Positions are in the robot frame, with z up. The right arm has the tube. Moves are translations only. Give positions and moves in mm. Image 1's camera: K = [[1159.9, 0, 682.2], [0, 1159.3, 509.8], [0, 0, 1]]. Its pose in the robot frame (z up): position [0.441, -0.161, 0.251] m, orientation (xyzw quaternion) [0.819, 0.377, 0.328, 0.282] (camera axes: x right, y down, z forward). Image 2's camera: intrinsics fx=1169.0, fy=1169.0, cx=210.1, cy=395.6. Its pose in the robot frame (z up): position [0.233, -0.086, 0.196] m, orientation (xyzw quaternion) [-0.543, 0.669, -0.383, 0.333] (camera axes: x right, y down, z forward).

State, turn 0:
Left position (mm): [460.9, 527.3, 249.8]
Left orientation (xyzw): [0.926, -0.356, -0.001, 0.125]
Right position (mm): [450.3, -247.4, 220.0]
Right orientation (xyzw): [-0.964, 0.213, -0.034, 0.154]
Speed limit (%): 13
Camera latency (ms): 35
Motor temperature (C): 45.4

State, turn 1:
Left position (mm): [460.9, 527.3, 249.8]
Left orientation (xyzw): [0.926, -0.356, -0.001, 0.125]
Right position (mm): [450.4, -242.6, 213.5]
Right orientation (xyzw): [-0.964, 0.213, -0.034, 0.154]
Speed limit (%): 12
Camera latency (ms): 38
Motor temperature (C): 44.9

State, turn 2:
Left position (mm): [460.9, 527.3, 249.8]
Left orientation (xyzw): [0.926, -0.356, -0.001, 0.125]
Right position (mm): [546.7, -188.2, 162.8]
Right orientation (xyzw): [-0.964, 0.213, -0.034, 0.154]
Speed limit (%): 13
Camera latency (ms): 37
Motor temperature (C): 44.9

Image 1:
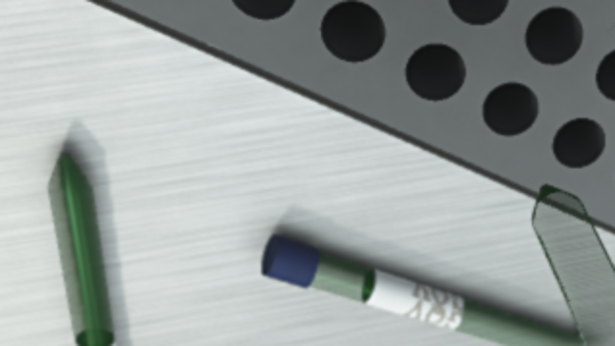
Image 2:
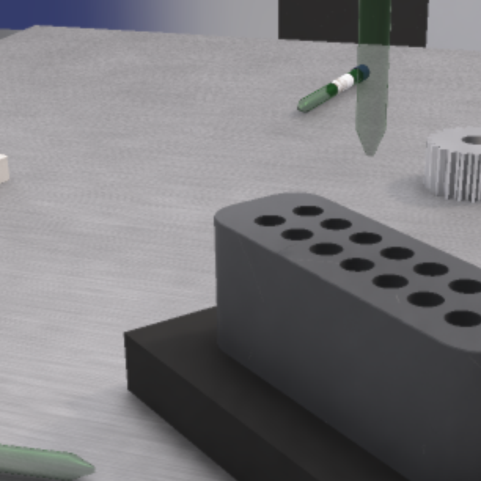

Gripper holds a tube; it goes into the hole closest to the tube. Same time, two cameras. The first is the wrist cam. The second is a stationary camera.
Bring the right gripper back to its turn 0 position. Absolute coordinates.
[450.3, -247.4, 220.0]
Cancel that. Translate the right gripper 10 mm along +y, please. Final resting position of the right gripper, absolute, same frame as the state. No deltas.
[546.7, -178.2, 162.8]
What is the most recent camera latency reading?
37 ms
